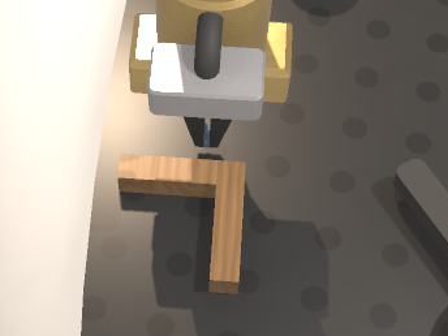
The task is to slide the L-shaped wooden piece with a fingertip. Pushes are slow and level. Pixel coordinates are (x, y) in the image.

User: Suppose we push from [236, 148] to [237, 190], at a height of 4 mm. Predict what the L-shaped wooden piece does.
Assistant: It slides, and turns clockwise by about 15° (seen from above).
